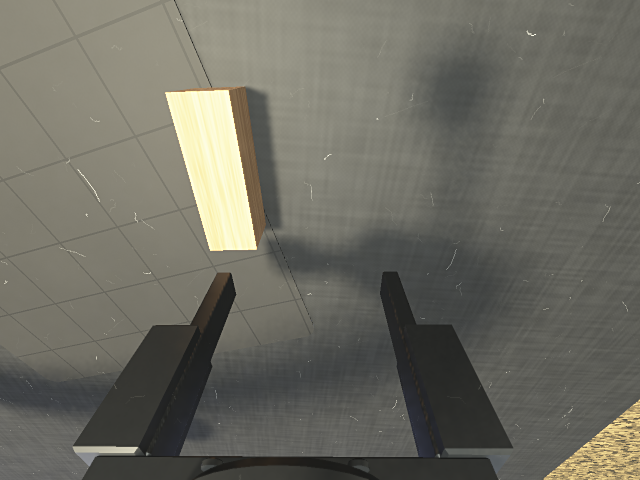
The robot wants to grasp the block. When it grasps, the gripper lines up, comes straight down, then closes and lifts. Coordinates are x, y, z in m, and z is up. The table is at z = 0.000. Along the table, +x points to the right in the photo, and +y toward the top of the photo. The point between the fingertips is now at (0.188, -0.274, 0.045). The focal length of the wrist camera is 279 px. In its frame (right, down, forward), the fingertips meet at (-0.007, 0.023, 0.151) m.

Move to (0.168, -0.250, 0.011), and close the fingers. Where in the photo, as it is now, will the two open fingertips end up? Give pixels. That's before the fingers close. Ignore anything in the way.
(210, 215) and (342, 214)

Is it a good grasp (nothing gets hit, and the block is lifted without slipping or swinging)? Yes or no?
Yes

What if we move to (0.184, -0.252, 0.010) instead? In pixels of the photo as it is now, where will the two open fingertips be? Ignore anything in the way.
(238, 217) and (368, 216)
